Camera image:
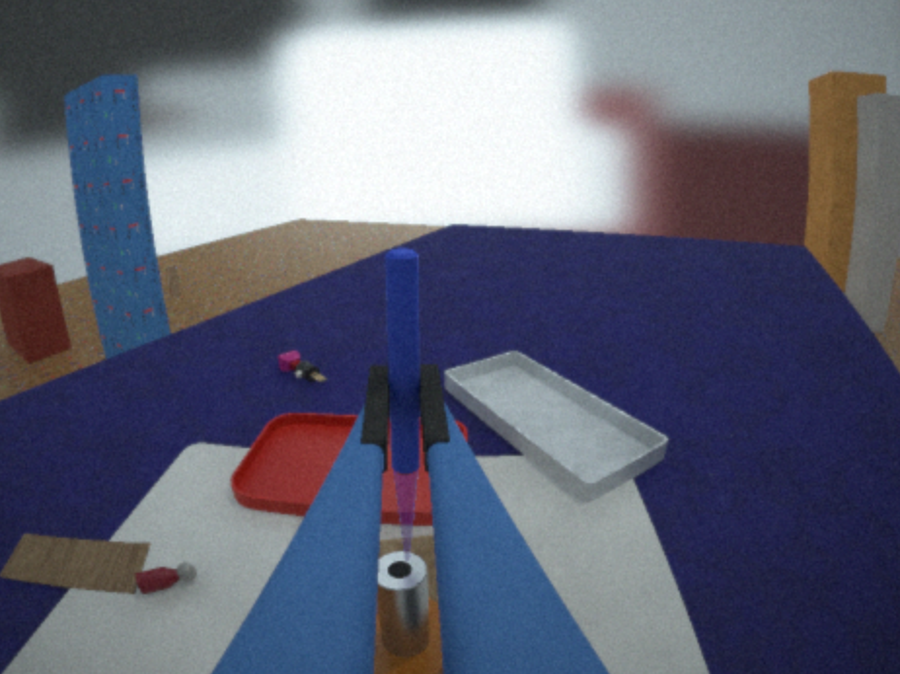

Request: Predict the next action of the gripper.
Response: Tilt the gripped dropper's tail end 2 deg left, pivoting on its lower end. Move the gripped dropper 2.7 mm left and 3.0 mm toward the camera. Then slide it straight in.
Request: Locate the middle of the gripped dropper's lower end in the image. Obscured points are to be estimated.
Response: [407, 559]
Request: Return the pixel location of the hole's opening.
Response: [399, 569]
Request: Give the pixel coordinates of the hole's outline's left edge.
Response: [387, 570]
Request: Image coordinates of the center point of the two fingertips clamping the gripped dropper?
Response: [404, 378]
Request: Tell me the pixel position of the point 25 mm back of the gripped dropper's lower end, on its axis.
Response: [406, 507]
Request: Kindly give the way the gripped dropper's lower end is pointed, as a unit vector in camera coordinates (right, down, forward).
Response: [0.03, 0.98, 0.21]
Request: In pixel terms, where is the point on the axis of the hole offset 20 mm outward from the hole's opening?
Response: [396, 529]
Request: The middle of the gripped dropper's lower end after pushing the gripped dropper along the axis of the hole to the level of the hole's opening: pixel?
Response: [407, 562]
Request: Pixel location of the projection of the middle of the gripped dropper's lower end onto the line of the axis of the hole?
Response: [399, 566]
